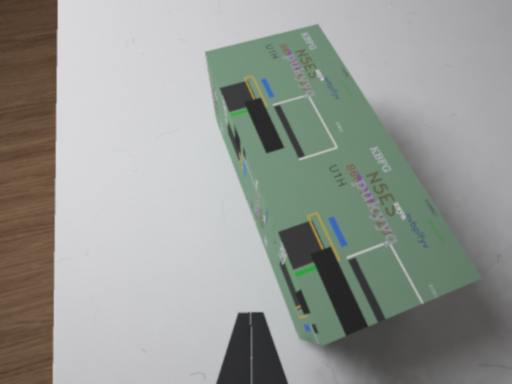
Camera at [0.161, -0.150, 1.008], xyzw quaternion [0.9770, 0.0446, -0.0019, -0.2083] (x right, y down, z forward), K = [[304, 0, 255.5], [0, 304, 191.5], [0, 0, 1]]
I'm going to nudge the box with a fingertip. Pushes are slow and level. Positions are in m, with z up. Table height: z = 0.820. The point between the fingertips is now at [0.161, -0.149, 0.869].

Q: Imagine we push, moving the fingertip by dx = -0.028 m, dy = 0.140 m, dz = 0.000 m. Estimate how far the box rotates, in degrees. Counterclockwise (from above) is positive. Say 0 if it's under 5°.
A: -8

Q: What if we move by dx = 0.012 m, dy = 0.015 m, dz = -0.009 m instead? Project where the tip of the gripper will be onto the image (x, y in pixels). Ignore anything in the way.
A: [279, 292]

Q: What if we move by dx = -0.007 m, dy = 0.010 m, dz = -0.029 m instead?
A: [238, 302]

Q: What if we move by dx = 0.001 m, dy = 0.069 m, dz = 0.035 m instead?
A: [268, 137]

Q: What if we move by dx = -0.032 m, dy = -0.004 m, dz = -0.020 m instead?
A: [183, 327]

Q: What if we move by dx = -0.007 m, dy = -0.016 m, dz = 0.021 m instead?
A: [227, 372]

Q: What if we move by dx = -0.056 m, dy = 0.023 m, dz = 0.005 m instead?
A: [128, 254]

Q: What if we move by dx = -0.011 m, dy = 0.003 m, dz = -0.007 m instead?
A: [227, 315]

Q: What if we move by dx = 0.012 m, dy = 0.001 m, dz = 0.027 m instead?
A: [285, 322]
